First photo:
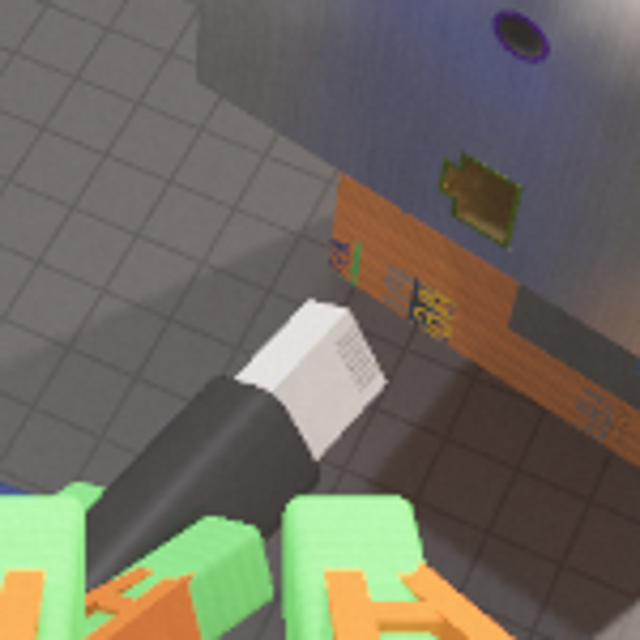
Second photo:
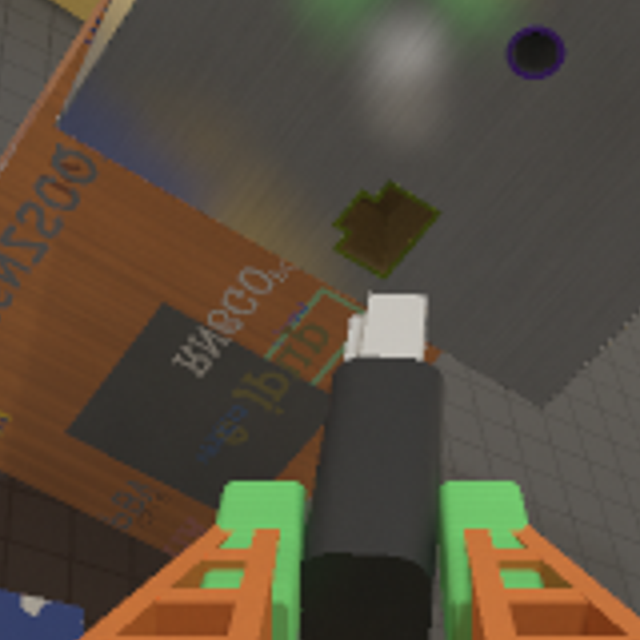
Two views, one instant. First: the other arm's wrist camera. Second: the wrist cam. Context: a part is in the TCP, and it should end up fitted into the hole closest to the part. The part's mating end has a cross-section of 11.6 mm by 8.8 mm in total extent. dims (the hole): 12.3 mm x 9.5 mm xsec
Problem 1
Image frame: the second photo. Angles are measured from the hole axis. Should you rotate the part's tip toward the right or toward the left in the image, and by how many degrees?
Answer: Toward the left, 2°

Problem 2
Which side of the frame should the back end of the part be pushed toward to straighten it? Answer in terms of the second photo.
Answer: Right

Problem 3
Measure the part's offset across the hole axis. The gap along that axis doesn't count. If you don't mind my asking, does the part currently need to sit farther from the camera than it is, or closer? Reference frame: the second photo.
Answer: farther

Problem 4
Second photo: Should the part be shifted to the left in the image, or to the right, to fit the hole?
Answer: It should be shifted to the left.

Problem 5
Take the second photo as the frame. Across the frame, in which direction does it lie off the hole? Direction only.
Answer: right

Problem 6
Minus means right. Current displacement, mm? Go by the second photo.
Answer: -2 mm

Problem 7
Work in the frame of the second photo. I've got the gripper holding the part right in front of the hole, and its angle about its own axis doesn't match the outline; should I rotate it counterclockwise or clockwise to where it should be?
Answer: Rotate it 34° clockwise.

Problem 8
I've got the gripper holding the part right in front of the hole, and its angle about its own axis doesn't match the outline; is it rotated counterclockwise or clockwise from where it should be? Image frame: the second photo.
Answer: It's rotated 34° counterclockwise from where it should be.
